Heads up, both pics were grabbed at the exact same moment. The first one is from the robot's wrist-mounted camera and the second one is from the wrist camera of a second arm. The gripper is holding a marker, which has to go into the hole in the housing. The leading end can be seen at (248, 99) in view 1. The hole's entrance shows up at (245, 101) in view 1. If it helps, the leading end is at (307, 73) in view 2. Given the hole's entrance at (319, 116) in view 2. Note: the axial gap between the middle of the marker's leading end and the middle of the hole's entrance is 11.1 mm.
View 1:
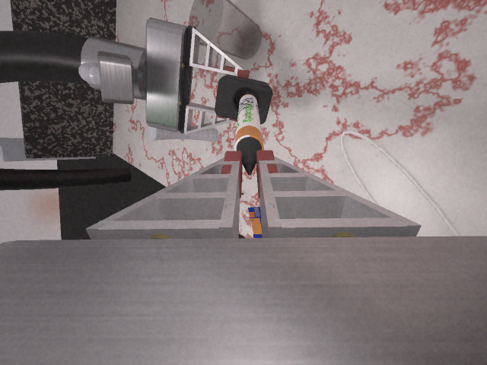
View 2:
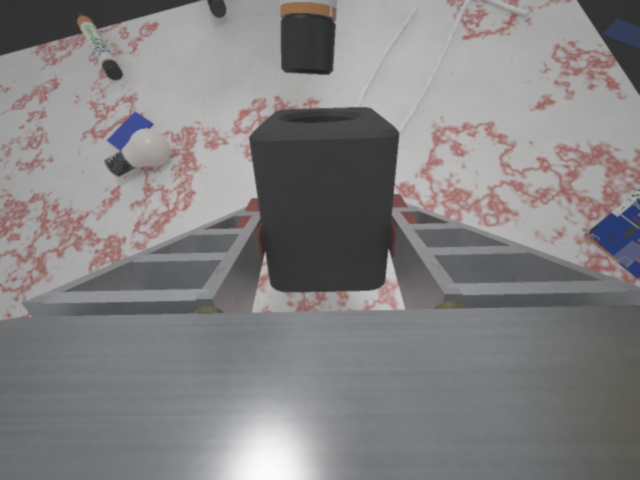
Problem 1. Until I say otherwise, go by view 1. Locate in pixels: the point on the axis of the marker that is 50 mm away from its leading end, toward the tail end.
(248, 116)

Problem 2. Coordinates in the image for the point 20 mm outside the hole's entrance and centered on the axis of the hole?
(245, 104)

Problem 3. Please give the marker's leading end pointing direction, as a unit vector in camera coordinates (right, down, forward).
[0.01, -0.54, 0.84]

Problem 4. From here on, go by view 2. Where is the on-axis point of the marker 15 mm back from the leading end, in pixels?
(308, 7)

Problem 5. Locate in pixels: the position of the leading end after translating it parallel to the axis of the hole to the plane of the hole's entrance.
(309, 115)

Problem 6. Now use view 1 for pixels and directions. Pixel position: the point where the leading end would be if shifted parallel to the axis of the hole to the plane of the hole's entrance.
(248, 97)

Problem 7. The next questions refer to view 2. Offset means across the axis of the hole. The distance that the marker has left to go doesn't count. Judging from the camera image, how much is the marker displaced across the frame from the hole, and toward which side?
3.2 mm toward the left

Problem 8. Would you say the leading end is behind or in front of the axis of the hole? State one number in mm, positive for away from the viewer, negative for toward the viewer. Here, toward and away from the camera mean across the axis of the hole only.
+1.7

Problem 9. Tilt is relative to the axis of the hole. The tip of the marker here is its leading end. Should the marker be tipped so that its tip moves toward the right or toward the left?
Its tip should move toward the right.

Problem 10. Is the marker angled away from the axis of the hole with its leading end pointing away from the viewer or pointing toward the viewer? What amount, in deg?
Toward, 2°

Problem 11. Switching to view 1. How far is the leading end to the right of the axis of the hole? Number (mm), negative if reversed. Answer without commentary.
+2.2

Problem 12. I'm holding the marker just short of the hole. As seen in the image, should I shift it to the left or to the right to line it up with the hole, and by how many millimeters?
To the left, 2.2 mm

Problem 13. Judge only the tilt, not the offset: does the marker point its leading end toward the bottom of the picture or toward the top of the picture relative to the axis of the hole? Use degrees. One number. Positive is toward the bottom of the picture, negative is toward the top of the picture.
-5

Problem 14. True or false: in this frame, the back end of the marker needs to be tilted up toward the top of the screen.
True
